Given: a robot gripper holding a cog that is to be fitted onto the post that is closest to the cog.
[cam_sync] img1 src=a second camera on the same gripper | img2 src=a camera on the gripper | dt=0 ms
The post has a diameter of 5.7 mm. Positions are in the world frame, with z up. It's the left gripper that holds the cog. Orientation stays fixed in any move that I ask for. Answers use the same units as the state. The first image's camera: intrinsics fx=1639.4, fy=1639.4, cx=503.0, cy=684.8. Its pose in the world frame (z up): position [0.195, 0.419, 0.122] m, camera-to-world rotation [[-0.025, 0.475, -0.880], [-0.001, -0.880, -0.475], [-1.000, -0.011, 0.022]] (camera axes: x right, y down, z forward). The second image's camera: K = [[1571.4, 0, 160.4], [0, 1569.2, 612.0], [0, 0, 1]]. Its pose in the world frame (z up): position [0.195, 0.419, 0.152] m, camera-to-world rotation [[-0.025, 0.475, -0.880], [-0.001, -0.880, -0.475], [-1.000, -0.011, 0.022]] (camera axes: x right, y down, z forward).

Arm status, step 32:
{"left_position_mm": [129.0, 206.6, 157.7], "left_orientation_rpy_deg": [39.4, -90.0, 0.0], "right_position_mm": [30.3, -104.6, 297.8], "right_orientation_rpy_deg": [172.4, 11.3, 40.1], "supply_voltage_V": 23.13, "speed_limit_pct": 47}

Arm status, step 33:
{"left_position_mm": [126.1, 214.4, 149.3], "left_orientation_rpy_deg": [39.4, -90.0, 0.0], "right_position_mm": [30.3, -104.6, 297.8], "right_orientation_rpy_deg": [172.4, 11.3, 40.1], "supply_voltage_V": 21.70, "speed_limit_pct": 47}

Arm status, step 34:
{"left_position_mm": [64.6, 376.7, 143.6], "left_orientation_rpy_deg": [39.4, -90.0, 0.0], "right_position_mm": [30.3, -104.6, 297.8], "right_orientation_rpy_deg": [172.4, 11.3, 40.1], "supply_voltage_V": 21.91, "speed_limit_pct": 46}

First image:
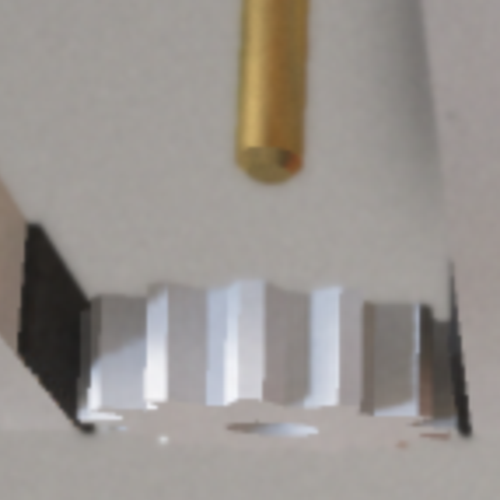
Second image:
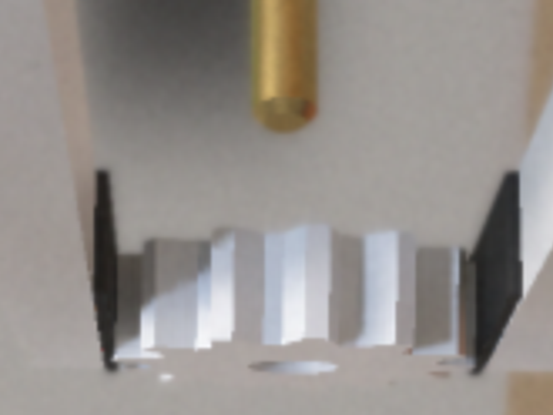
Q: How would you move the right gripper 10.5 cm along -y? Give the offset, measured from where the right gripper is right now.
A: [0.0, -105.0, 0.0]
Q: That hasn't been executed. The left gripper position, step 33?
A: [126.1, 214.4, 149.3]
